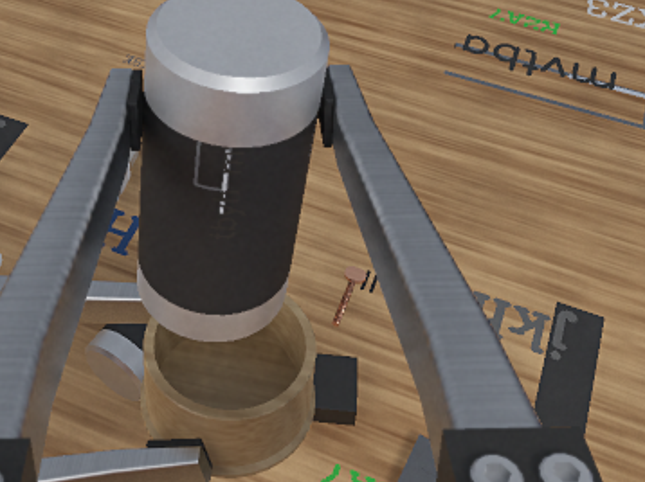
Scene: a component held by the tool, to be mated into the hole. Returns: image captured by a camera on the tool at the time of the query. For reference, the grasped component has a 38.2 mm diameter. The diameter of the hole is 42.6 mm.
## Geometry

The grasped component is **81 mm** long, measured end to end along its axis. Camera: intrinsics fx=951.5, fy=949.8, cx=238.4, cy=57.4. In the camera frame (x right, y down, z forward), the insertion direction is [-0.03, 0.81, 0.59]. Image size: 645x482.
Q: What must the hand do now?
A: Swing the component's tail end 3 degrees left, pivoting on its leading end. Shift the component 5 mm right and 5 mm away from the camera. Then push it straight in.
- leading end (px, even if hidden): (211, 284)
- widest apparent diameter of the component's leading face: 133 px
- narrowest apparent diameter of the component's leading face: 104 px
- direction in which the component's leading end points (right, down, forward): [-0.09, 0.80, 0.59]
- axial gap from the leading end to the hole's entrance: 30 mm
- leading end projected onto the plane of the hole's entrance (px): (210, 357)
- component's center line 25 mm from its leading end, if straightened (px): (212, 215)
